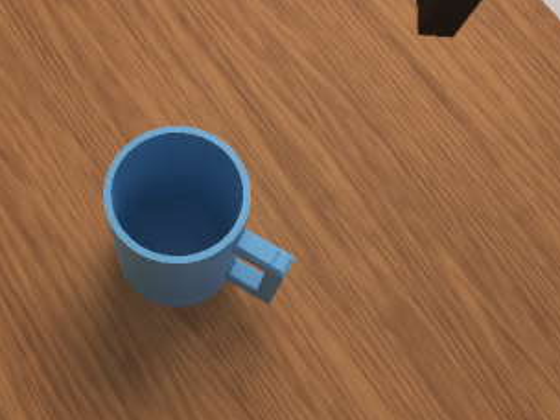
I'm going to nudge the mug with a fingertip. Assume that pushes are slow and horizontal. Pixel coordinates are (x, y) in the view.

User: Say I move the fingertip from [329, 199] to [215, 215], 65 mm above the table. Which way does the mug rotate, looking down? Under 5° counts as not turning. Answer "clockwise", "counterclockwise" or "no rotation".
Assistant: no rotation
